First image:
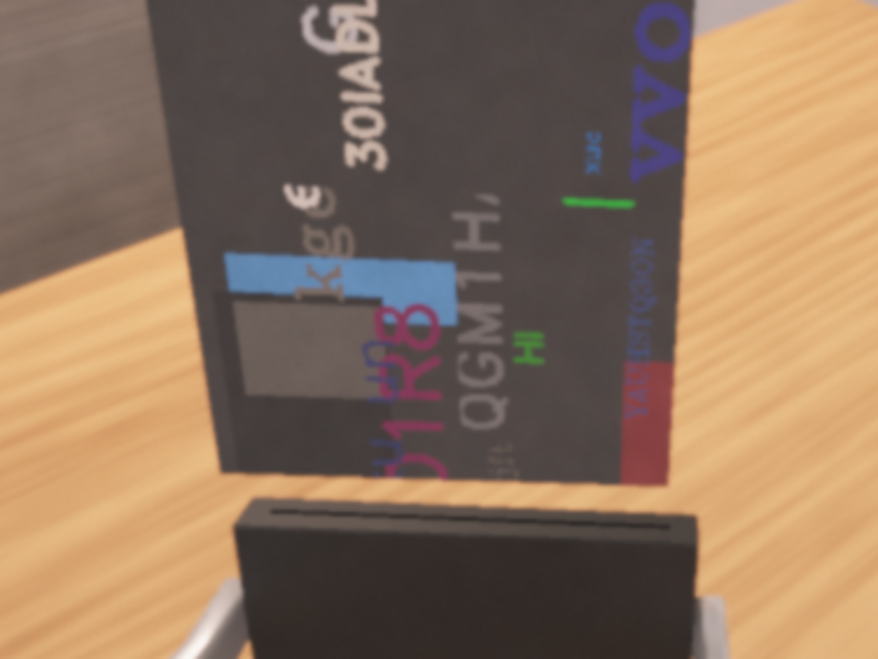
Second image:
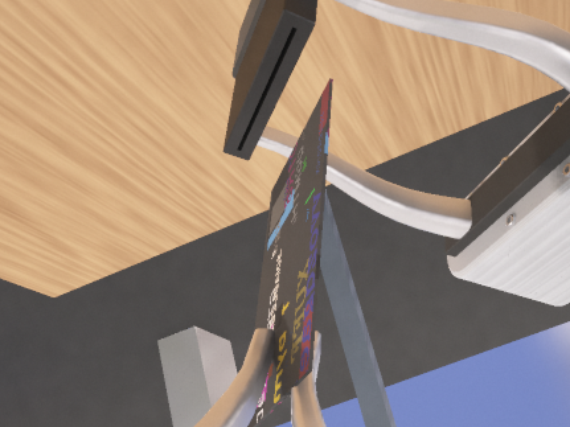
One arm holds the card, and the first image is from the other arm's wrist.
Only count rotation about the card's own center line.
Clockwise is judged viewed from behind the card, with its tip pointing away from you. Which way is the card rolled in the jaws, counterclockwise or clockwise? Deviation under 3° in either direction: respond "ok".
Clockwise
